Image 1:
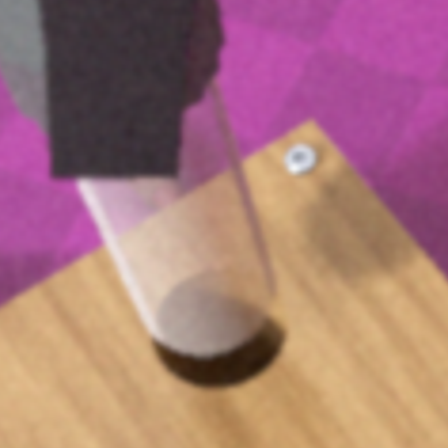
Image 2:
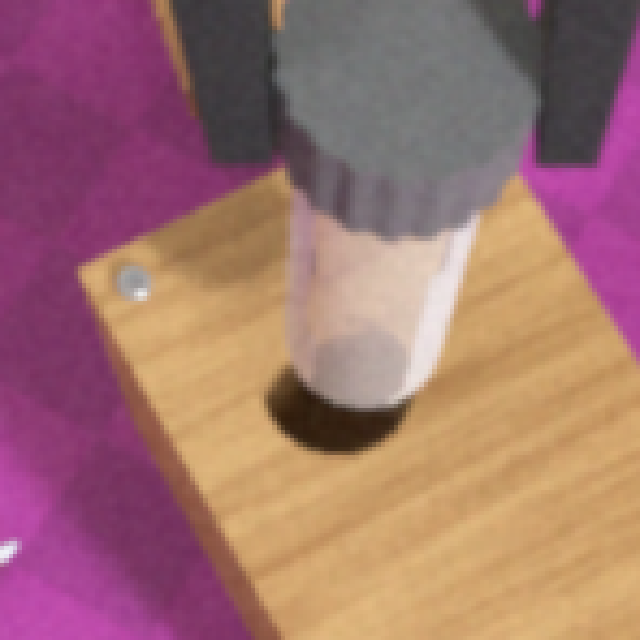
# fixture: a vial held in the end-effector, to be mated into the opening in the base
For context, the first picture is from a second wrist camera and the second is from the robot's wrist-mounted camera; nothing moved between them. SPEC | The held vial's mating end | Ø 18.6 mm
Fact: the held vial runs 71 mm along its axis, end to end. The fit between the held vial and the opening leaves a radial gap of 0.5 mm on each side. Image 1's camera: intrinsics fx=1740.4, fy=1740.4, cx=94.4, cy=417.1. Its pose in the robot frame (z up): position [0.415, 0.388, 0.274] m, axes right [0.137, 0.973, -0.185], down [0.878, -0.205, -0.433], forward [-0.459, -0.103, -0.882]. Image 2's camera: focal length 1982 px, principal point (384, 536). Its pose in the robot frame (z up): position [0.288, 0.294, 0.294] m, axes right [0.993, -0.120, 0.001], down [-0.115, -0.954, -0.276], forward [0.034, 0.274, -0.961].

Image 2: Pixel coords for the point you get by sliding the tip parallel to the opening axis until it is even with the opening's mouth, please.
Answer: (364, 381)
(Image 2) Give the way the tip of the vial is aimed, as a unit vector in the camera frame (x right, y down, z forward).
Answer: [-0.07, 0.23, 0.97]
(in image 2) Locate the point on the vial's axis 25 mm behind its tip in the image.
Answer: (376, 258)
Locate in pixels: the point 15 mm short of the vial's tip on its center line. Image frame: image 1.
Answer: (188, 241)
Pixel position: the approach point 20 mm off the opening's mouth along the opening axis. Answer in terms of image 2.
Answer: (334, 323)
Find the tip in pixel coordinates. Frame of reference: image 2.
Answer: (362, 336)
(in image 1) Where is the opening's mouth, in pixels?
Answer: (219, 328)
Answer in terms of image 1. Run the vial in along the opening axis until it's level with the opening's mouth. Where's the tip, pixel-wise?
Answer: (222, 348)
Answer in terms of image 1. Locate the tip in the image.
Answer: (208, 293)
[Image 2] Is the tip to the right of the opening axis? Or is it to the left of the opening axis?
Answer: right
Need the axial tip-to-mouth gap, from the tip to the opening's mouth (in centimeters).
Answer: 1.5
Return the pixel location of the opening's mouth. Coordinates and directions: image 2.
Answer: (338, 383)
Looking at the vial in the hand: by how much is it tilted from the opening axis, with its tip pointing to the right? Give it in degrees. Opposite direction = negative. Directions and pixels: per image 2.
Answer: -4
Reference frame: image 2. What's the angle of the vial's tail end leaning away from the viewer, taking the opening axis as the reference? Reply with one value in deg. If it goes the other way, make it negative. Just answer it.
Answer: -3
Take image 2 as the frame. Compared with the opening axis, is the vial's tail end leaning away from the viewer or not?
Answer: no
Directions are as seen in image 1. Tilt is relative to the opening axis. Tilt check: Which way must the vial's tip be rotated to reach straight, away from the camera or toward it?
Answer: The tip must be rotated 3° toward the camera.
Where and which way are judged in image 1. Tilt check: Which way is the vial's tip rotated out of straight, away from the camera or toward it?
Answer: The tip is rotated 3° away from the camera.
